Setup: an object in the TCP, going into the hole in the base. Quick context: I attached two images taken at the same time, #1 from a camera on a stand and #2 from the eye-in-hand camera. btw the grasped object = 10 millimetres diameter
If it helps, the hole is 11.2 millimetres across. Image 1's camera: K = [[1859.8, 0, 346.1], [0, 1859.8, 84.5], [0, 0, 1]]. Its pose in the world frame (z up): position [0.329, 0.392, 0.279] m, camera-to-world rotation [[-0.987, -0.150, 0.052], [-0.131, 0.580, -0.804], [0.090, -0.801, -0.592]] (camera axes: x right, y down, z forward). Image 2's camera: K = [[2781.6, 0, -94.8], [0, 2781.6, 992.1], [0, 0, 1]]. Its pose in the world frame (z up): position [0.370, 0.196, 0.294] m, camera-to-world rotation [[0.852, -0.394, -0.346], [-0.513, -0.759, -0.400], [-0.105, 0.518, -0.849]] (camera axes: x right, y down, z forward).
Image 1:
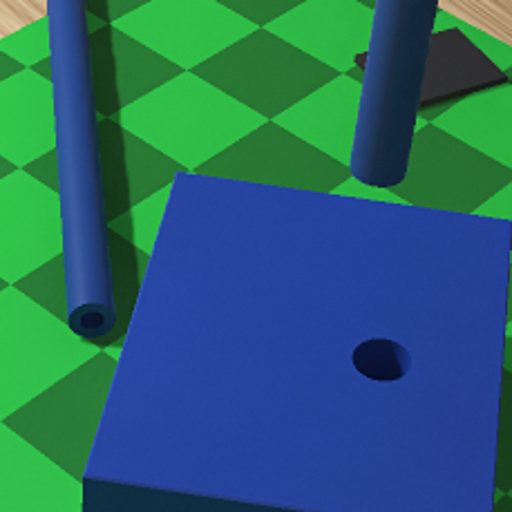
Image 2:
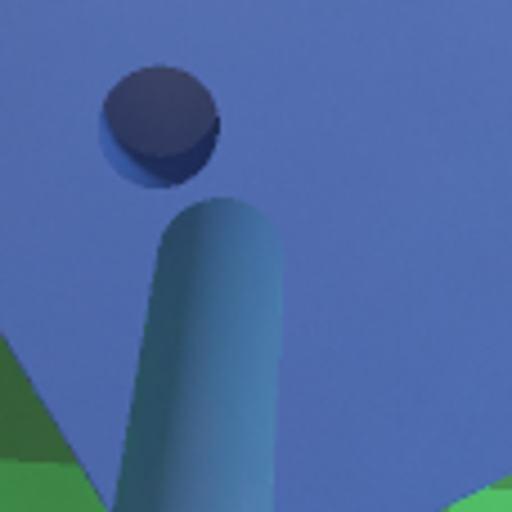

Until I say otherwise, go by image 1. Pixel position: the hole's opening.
[381, 359]
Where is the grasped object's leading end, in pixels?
[377, 169]
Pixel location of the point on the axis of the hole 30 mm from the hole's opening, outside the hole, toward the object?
[399, 238]
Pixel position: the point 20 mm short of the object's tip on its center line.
[393, 76]
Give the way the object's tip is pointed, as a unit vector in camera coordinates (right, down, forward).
[-0.13, 0.80, 0.59]
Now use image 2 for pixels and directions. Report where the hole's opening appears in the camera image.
[158, 128]
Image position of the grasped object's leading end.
[220, 261]
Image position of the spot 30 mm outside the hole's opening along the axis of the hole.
[148, 220]
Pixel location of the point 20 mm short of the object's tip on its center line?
[210, 349]
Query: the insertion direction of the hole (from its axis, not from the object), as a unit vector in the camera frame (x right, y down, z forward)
[0.11, -0.52, 0.85]
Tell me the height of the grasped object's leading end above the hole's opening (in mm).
42.7
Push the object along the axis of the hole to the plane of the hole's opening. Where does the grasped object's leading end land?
[224, 123]
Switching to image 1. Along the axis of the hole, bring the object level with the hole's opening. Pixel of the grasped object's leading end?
[354, 345]
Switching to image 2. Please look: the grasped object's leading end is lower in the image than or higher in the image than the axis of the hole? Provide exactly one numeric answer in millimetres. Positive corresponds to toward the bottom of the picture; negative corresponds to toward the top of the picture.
-0.6
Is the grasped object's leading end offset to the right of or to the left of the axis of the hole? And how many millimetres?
6.0 mm right
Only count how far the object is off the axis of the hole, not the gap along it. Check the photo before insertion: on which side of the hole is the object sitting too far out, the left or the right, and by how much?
The right, 6.0 mm
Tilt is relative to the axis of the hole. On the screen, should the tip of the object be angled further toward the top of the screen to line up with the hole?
No
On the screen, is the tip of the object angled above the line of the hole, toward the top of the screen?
Yes
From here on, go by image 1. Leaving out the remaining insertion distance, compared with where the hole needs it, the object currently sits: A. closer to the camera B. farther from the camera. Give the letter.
B
